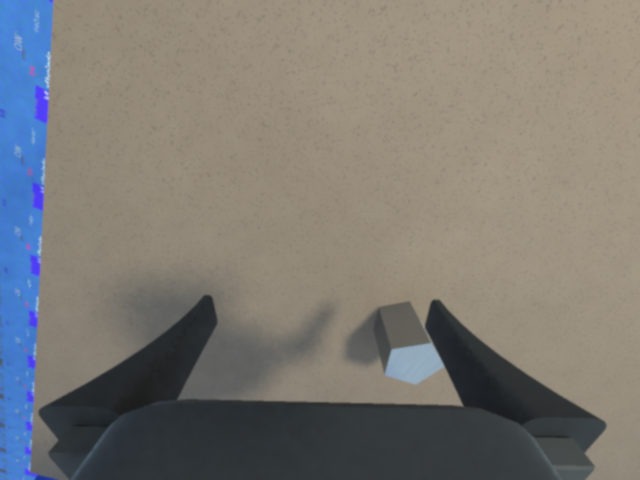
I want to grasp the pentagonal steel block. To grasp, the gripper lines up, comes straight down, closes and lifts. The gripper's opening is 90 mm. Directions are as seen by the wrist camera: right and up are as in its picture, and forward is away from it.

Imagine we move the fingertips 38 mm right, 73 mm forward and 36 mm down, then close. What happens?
It's held firmly, and lifts cleanly.

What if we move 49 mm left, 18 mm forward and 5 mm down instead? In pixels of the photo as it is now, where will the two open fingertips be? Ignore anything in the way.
(131, 309) and (312, 313)

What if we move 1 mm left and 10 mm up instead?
(212, 285) and (425, 289)
